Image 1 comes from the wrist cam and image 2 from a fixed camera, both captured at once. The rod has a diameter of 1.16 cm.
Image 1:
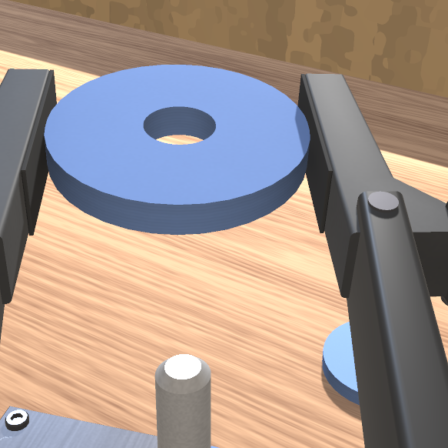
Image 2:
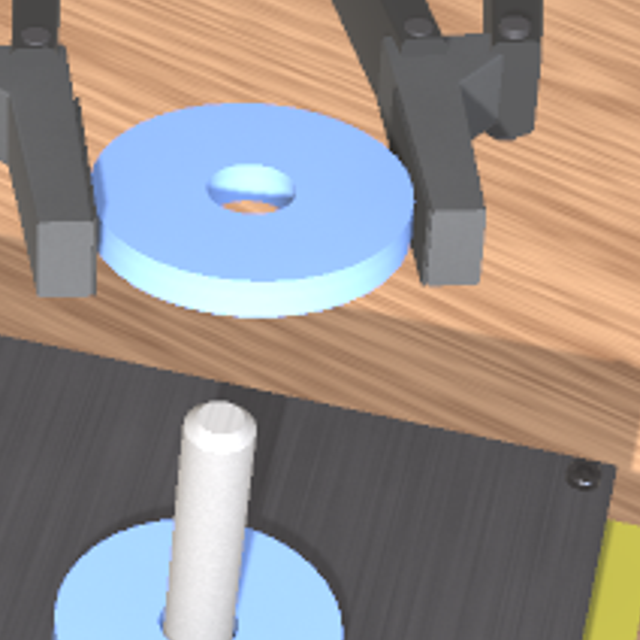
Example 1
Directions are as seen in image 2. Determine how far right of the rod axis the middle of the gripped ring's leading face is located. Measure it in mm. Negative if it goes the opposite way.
1.1
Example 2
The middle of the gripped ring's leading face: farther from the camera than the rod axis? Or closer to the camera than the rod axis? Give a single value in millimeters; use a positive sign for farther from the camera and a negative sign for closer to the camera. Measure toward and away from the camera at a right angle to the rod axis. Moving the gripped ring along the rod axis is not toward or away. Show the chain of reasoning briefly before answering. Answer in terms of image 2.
Image 2: lower end at (249, 225), rod at (221, 418)
Image 1: lower end at (179, 153), rod at (183, 366)
Let g be the gap along the axis, d the offset away from image 2's camera, and s the offset to the right in image 2
s ≈ 1.1 mm
In image 2 it looks 28.6 mm out along the axis: 0.72 g + 0.69 d = 28.6
In image 1 it looks 38.4 mm out along the axis: 0.75 g - 0.65 d + 0.12 s = 38.4
Solving: g = 45.7 mm, d = -6.2 mm
=> -6.2
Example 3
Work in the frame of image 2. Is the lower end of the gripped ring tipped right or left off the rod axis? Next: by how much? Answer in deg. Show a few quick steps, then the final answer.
Lower end at (249, 225)
10 mm back along its center line: (252, 168)
If it were straight, that would be at (255, 173)
The difference has a component of 3.2 px left
At about 6.84 px/mm, that's 3.2 / 6.84 = 0.5 mm
Its upper end leans asin(0.5 / 10) = 3° that way, so its lower end points right
=> Right, 3°
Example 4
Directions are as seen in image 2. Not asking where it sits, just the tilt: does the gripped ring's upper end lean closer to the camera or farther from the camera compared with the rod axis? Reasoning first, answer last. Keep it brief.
If it were straight, the gripped ring would be seen about 49° from end-on
It's seen about 56° from end-on
Its upper end leans 56 - 49 = 7° farther from the camera, so its lower end points closer to the camera
=> Farther
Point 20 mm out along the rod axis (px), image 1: (181, 286)
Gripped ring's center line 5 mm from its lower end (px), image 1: (179, 131)
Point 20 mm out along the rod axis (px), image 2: (231, 324)
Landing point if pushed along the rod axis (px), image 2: (225, 446)
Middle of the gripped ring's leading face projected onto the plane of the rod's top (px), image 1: (182, 346)
